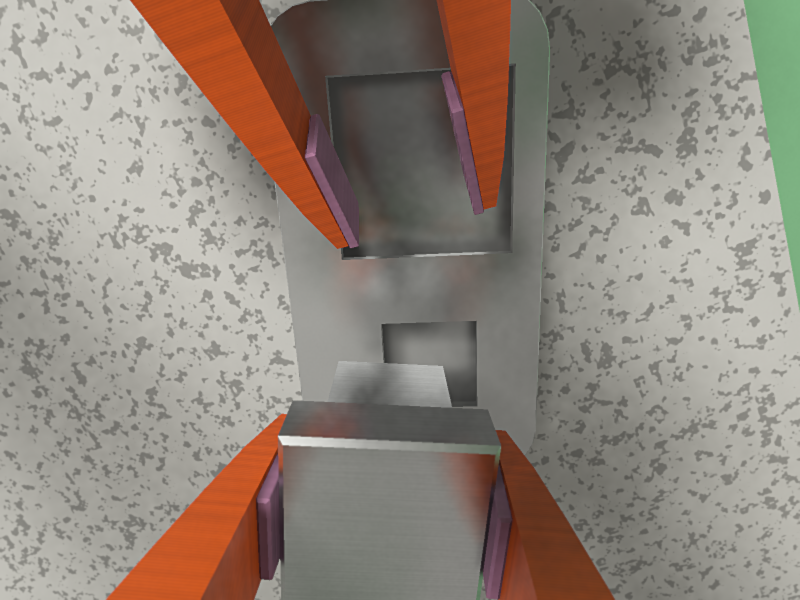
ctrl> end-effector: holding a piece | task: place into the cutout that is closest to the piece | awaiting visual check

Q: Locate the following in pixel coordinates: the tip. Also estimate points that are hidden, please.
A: [388, 408]

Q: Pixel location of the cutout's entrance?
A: [430, 366]

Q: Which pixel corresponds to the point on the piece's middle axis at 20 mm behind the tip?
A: [386, 454]

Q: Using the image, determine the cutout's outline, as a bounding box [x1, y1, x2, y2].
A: [380, 320, 477, 408]

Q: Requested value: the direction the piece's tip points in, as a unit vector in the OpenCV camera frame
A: [-0.01, -0.29, 0.96]

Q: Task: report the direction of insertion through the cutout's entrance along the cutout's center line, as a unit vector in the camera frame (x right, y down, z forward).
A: [0.05, -0.30, 0.95]

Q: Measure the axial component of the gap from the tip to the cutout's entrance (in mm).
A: 29.5 mm

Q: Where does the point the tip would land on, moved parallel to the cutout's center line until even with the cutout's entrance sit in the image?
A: [394, 360]

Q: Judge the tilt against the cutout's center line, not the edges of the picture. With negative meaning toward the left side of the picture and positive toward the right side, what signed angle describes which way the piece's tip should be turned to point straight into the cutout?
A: +3°

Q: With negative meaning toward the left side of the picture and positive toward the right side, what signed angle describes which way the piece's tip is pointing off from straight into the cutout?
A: -3°

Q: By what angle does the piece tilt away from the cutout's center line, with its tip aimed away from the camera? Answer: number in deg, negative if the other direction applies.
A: 1

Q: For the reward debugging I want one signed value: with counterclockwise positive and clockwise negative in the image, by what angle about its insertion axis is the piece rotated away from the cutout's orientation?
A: -6°

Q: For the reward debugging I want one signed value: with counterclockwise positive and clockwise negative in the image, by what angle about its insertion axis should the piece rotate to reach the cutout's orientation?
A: 6°

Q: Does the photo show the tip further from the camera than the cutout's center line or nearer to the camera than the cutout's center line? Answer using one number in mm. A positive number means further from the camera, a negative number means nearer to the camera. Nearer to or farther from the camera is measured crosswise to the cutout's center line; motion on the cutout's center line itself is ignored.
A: -1.3

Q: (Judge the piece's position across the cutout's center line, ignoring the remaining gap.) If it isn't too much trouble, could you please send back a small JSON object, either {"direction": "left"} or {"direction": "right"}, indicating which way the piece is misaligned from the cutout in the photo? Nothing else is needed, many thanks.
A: {"direction": "left"}

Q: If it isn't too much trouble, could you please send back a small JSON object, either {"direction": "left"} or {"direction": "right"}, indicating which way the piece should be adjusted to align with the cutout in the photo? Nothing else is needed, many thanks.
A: {"direction": "right"}

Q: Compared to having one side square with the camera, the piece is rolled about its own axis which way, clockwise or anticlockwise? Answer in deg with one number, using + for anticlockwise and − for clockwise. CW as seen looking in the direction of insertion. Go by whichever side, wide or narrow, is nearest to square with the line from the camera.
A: -1
